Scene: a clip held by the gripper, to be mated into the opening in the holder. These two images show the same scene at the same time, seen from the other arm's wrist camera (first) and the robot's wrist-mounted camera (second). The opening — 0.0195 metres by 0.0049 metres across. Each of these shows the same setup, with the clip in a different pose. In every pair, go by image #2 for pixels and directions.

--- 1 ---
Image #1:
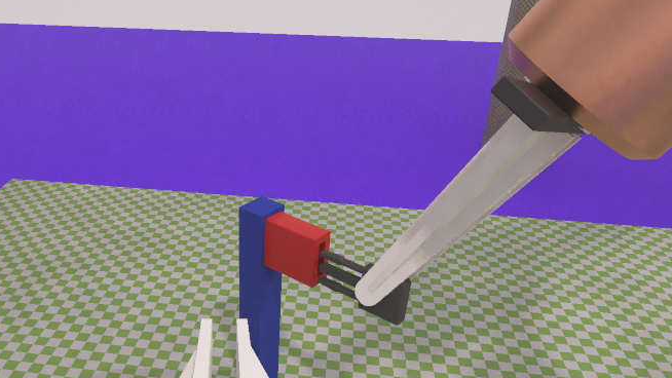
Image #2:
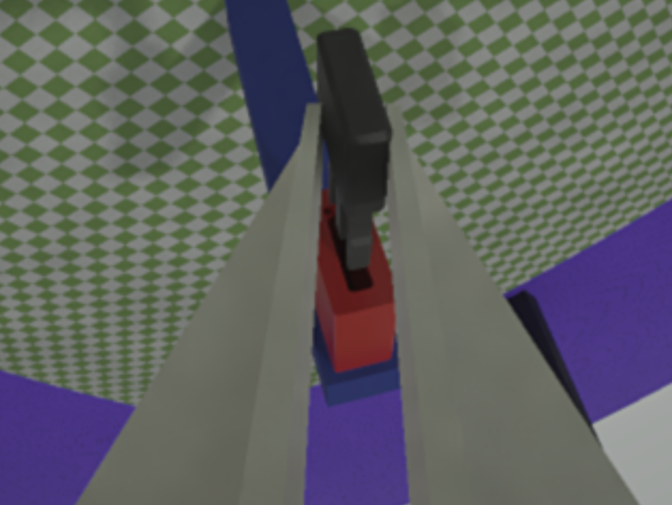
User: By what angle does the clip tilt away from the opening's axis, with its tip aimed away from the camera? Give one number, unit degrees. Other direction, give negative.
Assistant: 0.0
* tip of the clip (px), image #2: x=348, y=230
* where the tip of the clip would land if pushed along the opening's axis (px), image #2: x=348, y=232

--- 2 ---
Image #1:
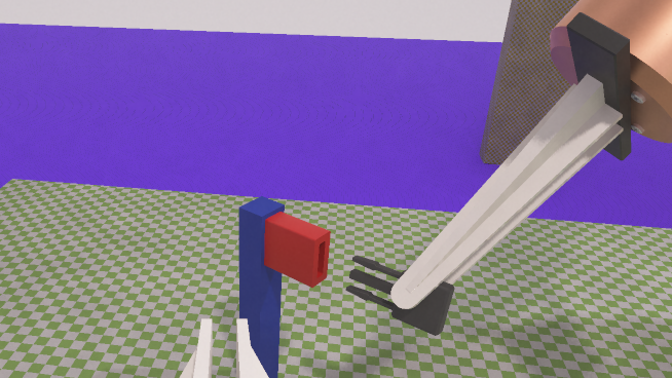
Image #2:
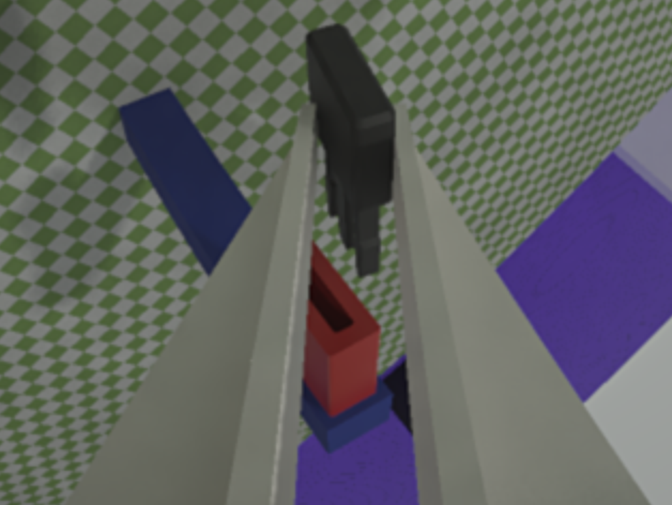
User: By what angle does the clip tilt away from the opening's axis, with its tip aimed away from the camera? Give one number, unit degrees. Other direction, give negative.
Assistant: 1.3
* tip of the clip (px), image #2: x=352, y=240
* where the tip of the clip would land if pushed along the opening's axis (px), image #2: x=351, y=296

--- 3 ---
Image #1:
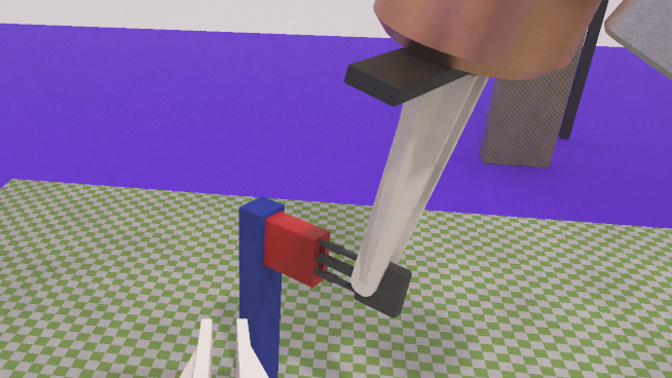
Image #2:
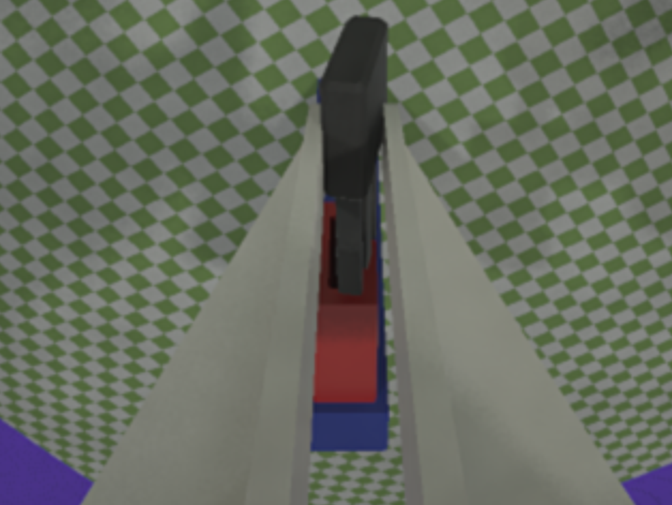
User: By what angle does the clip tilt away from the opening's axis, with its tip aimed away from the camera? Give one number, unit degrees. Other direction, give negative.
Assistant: -1.8
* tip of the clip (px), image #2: x=358, y=262
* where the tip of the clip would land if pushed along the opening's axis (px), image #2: x=358, y=263
